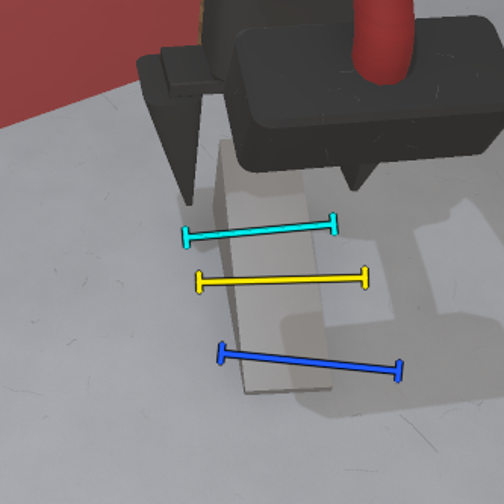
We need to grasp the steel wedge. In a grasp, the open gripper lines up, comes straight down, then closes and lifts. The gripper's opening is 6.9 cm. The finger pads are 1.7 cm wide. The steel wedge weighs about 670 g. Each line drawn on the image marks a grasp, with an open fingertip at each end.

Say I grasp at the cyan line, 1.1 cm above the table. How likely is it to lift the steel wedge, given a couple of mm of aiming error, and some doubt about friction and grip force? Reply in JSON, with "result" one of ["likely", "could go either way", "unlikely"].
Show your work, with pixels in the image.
Open fingertips: (186, 237) and (333, 224)
Way in: clear.
The fingers overlap it by 2.7 cm from their tips.
Width at the pads: 3.5 cm
Once gripped, the pads press on it head-on.
Weight: about 670 g
Center of mass: (264, 242), 1.1 cm horizontally from the middle of where it's gripped
The pads can hold that.
Answer: {"result": "likely"}
